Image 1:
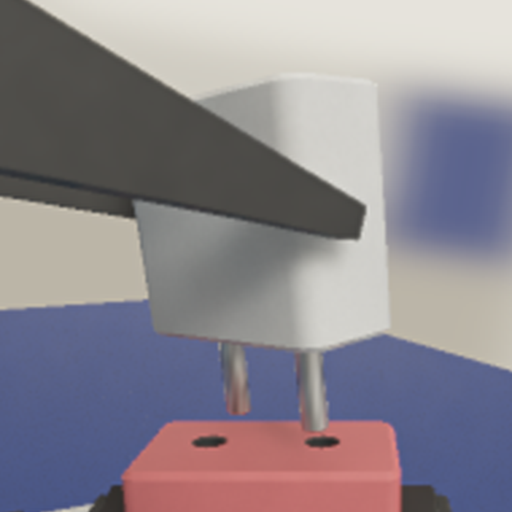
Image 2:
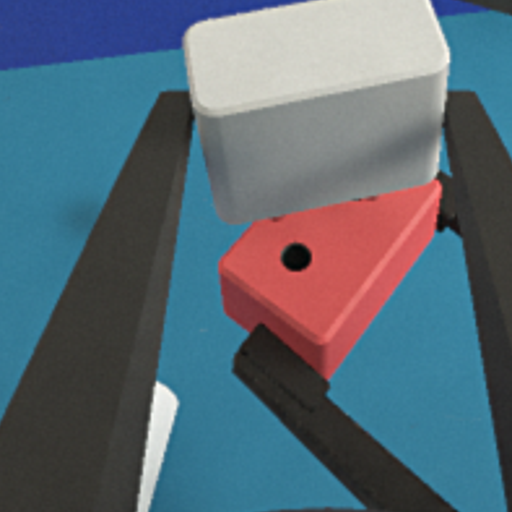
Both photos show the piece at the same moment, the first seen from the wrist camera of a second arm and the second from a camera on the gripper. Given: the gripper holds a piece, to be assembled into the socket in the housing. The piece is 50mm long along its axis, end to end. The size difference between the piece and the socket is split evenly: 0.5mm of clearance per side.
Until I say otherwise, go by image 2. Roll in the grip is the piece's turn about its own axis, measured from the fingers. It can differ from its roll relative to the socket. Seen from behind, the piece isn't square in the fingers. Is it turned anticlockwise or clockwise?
anticlockwise
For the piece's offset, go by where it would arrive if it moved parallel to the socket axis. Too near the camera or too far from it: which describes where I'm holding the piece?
Too far from it.
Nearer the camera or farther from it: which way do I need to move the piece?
Nearer the camera.
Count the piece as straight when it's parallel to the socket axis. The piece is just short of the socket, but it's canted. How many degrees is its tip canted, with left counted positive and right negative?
-2.2°
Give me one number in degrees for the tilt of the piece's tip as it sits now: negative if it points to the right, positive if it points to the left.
-2.2°
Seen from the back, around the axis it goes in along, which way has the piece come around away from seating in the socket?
Clockwise
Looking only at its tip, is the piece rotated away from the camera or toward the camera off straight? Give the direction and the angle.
Away from the camera, 3.5°
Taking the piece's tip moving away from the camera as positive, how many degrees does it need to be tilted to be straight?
-3.5°
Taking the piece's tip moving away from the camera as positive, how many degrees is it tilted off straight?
3.5°
